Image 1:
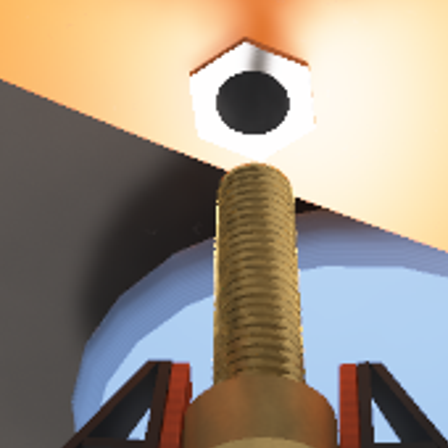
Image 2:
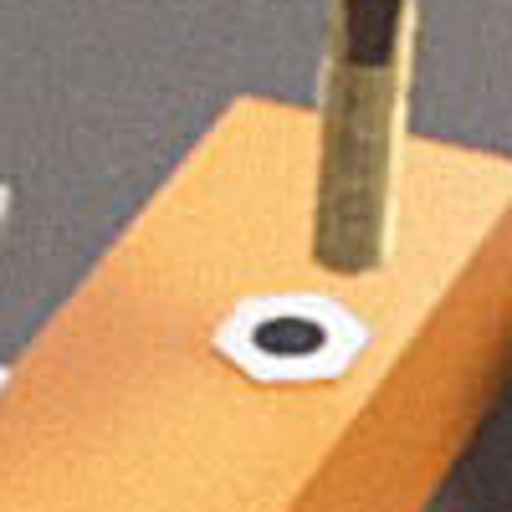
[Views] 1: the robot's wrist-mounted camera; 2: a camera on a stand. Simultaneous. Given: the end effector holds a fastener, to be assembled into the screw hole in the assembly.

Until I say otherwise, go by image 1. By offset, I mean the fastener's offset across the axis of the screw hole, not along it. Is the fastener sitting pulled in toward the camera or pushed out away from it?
Pushed out away from the camera, 8 mm.
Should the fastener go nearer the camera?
Yes
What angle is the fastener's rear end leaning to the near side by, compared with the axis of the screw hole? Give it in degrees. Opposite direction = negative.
-3
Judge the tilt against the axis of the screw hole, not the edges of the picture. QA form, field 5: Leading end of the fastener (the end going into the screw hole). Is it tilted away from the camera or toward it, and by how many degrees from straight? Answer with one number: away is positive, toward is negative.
-3°
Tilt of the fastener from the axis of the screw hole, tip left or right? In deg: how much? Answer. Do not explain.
3° left
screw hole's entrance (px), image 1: (252,103)
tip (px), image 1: (255,191)
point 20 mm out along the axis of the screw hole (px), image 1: (247,169)
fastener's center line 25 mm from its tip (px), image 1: (257,298)
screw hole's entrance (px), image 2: (289,336)
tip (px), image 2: (347,258)
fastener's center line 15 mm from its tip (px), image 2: (355,169)
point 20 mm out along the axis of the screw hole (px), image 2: (291,223)
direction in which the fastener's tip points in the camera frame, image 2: [-0.01, 0.80, 0.59]
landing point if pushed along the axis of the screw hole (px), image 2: (345,333)
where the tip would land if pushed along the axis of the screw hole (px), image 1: (257,146)
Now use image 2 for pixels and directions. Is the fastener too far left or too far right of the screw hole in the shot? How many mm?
Right, 8 mm
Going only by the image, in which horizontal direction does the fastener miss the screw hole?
Rightward
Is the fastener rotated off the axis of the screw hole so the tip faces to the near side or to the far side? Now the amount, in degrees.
2° to the near side
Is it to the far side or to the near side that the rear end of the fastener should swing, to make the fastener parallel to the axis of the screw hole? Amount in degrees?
2° to the near side
